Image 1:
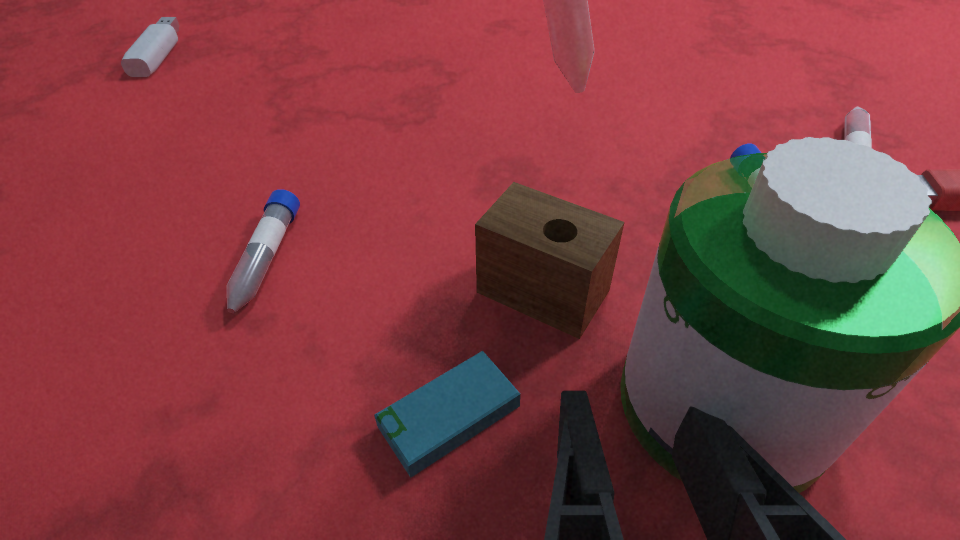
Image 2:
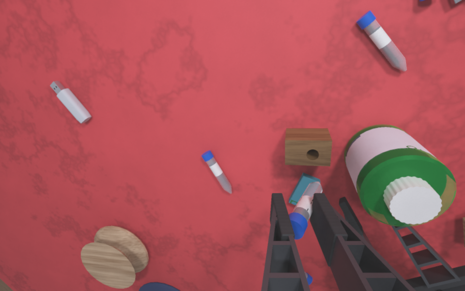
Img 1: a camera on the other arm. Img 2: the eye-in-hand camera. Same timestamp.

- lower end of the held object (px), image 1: (579, 91)
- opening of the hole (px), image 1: (560, 230)
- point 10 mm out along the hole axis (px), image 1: (563, 203)
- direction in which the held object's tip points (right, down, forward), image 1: [0.25, 0.80, 0.55]
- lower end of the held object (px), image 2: (318, 183)
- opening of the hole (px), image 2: (312, 154)
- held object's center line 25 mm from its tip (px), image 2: (307, 202)
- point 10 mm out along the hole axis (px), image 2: (313, 160)
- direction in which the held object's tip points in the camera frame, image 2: [0.51, -0.31, 0.80]
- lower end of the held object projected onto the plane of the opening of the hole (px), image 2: (313, 154)
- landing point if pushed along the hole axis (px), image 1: (562, 231)

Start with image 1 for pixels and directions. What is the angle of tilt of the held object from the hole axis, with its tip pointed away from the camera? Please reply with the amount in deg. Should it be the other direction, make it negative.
-9

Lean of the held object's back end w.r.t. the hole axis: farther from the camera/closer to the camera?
farther

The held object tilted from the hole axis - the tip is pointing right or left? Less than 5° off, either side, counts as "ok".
right

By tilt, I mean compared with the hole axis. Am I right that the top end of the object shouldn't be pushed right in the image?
No

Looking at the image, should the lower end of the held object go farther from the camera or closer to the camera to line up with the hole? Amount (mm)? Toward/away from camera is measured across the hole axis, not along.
0.4 mm farther

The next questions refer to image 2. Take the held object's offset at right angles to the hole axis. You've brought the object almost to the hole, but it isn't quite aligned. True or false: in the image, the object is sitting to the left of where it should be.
False

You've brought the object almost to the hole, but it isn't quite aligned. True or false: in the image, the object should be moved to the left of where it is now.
True
